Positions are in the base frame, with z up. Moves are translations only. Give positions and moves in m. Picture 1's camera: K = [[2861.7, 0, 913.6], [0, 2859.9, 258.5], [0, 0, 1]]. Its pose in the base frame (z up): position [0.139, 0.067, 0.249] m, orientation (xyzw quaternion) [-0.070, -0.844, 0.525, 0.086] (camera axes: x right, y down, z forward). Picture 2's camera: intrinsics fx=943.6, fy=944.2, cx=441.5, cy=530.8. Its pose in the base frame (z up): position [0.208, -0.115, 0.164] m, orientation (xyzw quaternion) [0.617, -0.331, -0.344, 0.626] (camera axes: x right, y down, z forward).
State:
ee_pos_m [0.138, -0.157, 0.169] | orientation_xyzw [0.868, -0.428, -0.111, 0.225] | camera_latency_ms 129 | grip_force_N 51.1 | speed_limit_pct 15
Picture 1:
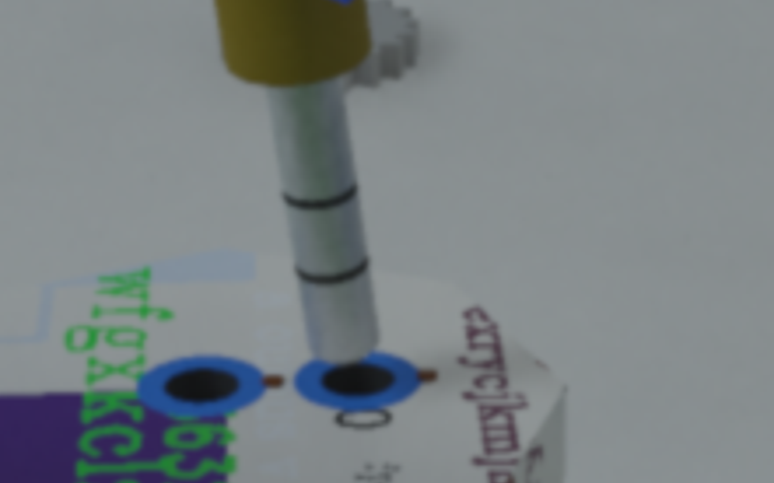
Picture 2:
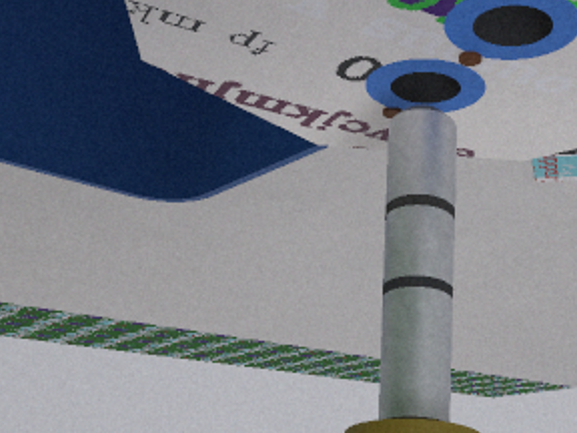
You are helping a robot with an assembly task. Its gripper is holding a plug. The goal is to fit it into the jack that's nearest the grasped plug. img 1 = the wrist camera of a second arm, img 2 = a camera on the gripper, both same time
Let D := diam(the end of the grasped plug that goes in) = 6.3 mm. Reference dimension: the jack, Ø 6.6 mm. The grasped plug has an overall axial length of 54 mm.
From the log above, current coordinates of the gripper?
[0.138, -0.157, 0.169]
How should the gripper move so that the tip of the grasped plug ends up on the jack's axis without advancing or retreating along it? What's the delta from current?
[-0.001, -0.001, 0.000]
